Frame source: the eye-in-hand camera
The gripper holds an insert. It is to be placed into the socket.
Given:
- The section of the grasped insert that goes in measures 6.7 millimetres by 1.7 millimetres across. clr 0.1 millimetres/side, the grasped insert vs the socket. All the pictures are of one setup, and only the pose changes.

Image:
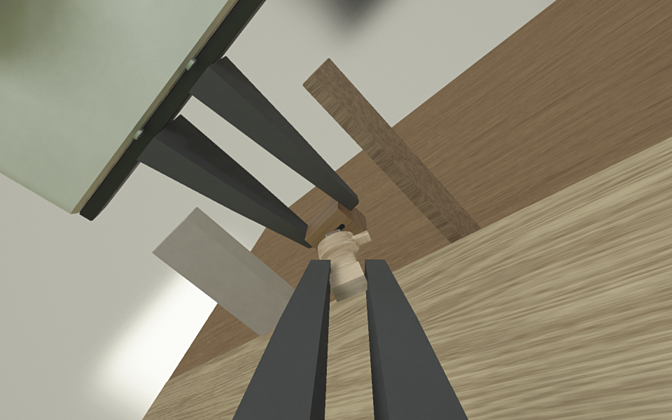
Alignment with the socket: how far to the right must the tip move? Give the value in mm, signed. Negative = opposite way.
2.3

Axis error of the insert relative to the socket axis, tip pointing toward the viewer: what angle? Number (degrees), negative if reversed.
-8

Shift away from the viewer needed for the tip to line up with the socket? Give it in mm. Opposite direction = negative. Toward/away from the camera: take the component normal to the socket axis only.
1.6

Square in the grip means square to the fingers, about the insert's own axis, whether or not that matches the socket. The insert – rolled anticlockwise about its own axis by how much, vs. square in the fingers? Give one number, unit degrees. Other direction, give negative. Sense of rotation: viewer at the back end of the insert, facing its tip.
21

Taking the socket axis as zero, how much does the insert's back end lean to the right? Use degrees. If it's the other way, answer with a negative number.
7

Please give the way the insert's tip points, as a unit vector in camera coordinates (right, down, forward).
[-0.10, -0.23, 0.97]

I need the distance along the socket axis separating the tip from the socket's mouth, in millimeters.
6.8

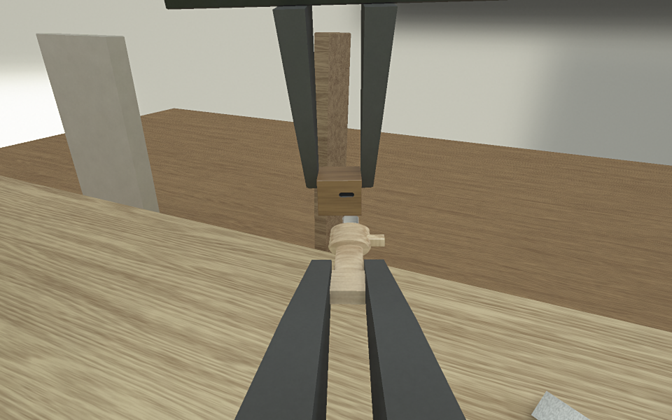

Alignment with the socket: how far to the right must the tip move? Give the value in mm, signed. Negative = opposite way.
-1.6

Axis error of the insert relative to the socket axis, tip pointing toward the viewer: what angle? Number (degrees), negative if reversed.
0

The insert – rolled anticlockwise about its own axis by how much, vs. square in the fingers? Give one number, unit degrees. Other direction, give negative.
0

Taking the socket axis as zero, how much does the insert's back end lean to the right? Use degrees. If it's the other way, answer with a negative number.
-2

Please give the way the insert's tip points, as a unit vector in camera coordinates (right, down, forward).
[0.05, -0.40, 0.91]

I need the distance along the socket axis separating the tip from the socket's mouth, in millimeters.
26.2

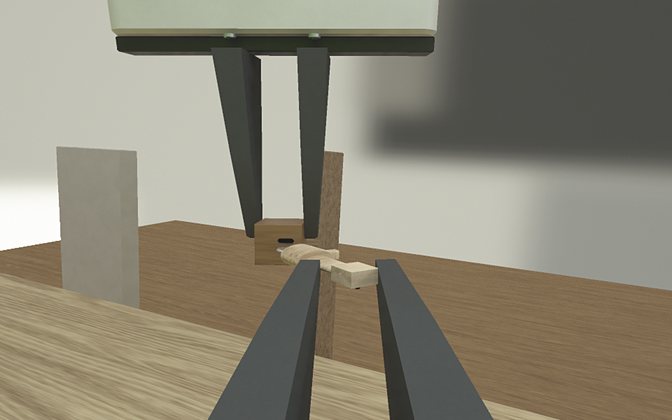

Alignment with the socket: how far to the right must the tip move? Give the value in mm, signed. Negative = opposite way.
-1.6

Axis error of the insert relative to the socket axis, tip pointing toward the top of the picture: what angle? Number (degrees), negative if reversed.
-1

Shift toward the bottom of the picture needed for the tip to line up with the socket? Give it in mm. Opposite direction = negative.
-0.4

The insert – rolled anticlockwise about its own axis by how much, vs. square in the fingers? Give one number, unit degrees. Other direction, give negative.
-2

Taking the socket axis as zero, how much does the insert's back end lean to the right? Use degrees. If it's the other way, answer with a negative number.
35

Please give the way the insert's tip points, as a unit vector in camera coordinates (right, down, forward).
[-0.55, -0.07, 0.83]

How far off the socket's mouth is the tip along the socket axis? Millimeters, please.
Hard to tell from nearly end-on: roughly 9 to 27 mm. A look from the side would settle it.

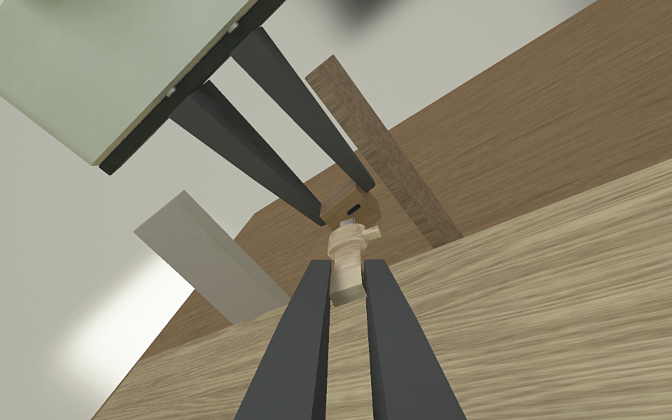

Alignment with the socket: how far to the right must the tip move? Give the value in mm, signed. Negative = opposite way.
3.0

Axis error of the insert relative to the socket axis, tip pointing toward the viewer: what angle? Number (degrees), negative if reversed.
0

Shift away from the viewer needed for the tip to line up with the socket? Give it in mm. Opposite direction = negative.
0.0

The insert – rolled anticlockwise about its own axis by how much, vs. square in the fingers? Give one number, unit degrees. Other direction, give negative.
21

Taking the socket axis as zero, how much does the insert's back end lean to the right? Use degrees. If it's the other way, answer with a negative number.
0

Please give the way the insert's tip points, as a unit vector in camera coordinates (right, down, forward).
[0.02, -0.36, 0.93]

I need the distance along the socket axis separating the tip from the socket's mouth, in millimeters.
12.9
